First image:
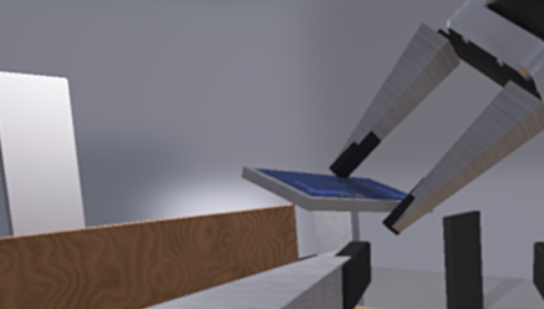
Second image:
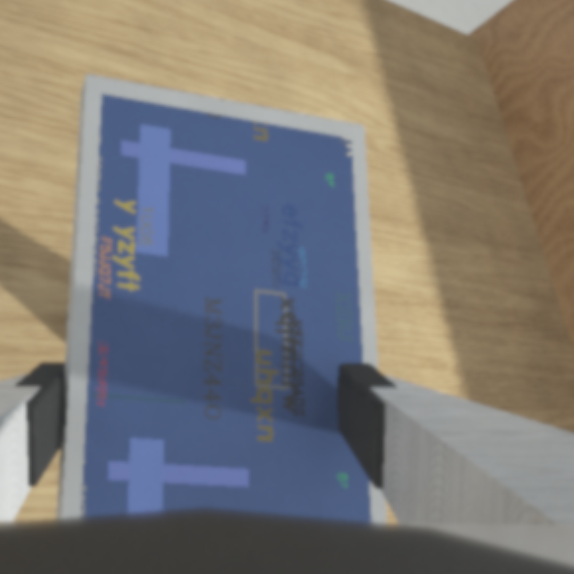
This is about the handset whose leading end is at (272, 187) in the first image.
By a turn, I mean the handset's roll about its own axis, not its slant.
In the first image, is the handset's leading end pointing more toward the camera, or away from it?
toward

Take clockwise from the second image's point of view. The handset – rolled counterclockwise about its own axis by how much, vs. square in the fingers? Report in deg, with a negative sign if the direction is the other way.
-18
